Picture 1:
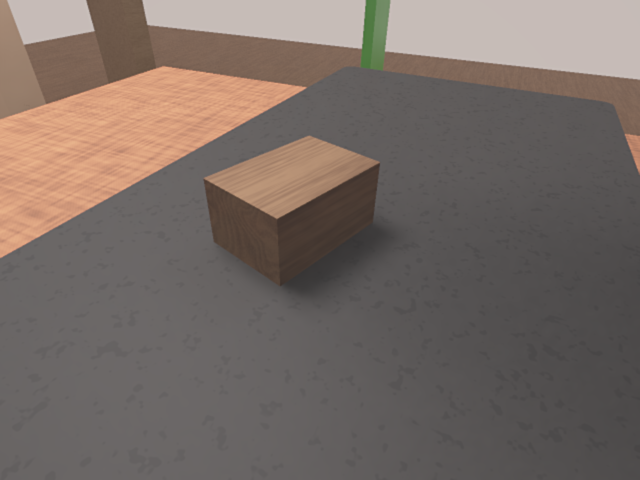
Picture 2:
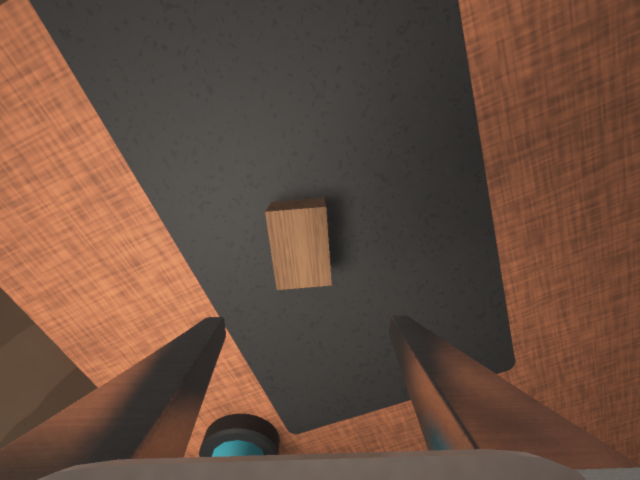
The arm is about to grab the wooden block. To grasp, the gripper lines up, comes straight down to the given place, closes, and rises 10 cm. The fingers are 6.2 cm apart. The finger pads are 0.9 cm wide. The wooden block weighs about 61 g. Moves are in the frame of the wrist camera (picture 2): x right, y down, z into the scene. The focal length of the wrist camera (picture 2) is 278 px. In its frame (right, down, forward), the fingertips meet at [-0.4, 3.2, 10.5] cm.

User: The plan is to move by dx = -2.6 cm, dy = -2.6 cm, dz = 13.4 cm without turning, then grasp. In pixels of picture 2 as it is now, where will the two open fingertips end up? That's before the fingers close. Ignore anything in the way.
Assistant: [248, 247] and [321, 247]

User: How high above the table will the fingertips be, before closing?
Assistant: 1.2 cm

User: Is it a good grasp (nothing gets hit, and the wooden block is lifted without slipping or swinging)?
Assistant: No
